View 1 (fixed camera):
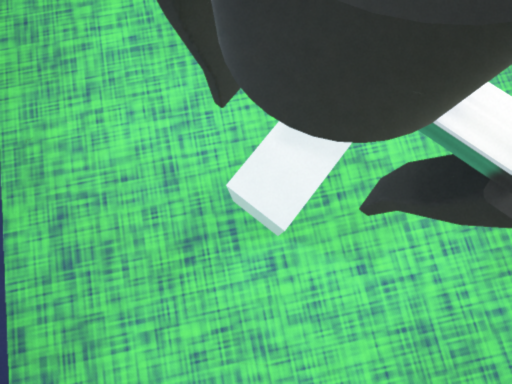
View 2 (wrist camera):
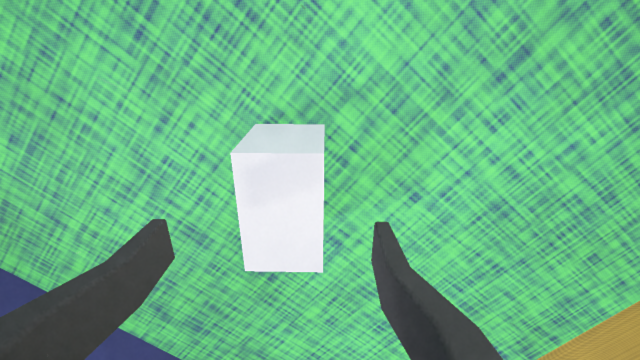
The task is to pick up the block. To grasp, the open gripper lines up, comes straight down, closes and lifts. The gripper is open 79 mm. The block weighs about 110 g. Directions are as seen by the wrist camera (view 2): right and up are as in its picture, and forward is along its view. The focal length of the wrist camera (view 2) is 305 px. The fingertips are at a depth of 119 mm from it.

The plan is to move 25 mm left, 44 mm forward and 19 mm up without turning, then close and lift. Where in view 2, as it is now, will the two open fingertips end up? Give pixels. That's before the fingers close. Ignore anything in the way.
(163, 189) and (310, 190)

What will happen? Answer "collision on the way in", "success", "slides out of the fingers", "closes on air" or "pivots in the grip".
collision on the way in
